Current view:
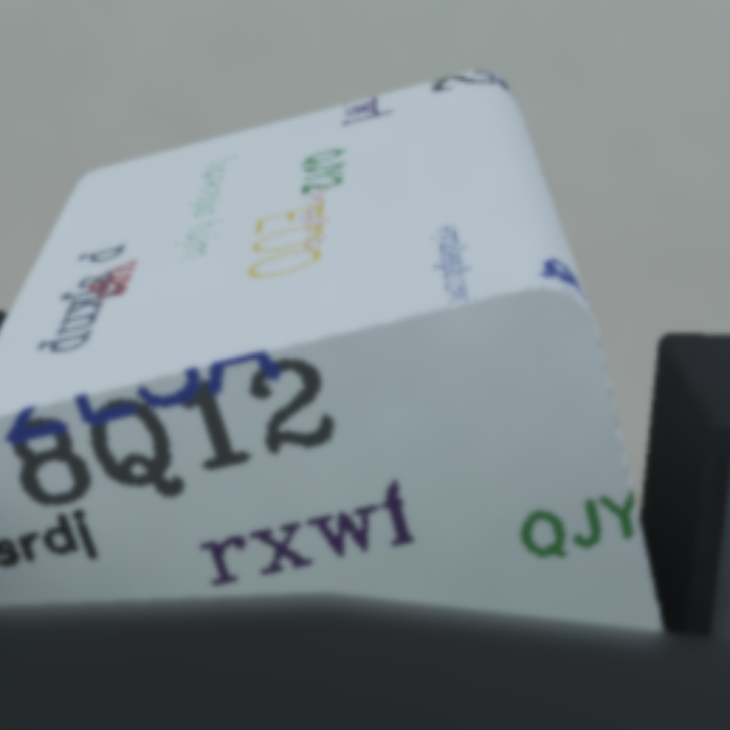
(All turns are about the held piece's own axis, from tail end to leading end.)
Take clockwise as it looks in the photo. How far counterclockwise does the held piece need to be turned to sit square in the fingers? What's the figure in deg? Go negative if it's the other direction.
-16.7
